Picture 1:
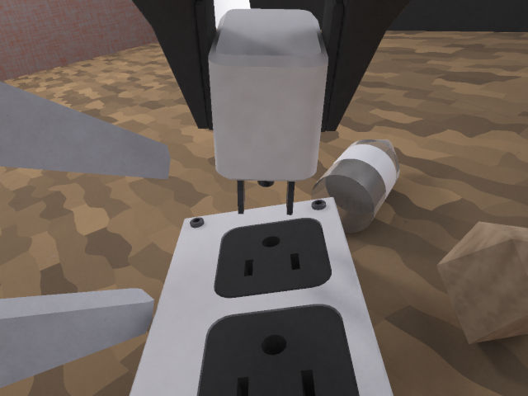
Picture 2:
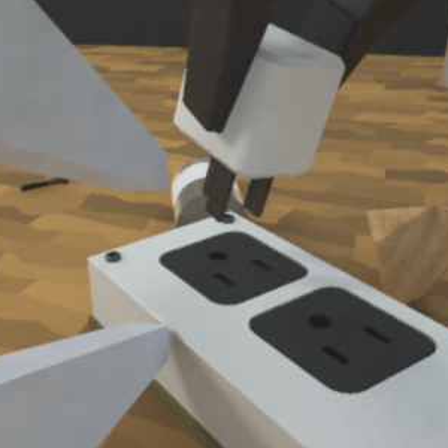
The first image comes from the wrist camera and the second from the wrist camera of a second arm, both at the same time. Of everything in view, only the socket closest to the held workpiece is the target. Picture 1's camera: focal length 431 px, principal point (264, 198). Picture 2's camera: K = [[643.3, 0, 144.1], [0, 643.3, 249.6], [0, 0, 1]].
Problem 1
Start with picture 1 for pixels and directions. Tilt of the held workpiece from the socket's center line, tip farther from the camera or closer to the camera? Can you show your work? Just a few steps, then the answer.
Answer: If it were straight, the held workpiece would be seen about 62° from end-on
It's seen about 52° from end-on
Its back end leans 62 - 52 = 10° closer to the camera, so its tip points farther from the camera
Answer: farther

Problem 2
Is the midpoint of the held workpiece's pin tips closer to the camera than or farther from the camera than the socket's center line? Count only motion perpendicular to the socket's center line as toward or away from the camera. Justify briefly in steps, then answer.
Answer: Picture 1: tip at (265, 196), socket at (271, 253)
Picture 2: tip at (221, 205), socket at (231, 264)
Let g be the gap along the axis, d the offset away from picture 1's camera, and s the offset to the right in picture 1
s ≈ 1.4 mm
In picture 1 it looks 15.7 mm out along the axis: 0.82 g + 0.58 d = 15.7
In picture 2 it looks -2.8 mm across the axis (right is positive): -0.69 d + 0.73 s = -2.8
Solving: g = 15.2 mm, d = 5.5 mm
Answer: farther

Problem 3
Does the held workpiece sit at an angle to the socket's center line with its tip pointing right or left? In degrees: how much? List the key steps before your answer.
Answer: Tip at (265, 196)
30 mm back along its center line: (267, 94)
If it were straight, that would be at (245, 88)
The difference has a component of 20.1 px right
At about 4.2 px/mm, that's 20.1 / 4.2 = 4.8 mm
Its back end leans asin(4.8 / 30) = 9° that way, so its tip points left
Answer: 9° left
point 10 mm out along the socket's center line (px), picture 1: (265, 223)
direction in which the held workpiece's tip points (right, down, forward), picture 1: [-0.01, 0.78, 0.62]
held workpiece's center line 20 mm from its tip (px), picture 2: (241, 136)
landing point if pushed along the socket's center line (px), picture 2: (221, 255)
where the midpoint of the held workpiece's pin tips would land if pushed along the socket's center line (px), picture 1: (274, 241)
